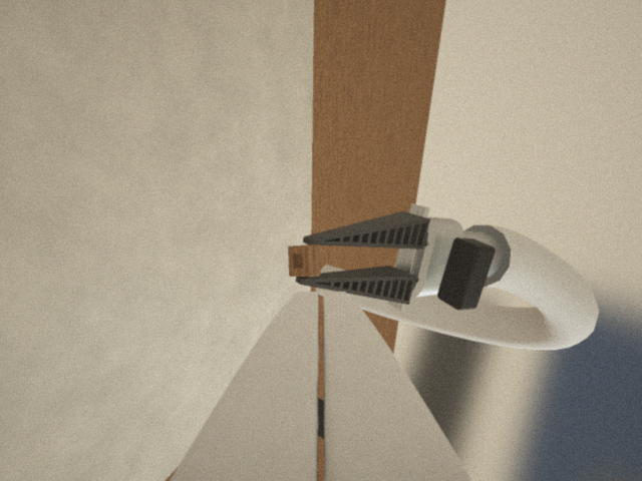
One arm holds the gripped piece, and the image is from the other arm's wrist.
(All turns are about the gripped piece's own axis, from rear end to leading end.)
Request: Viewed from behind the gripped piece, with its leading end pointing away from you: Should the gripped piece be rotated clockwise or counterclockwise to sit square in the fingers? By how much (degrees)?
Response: 19 degrees counterclockwise
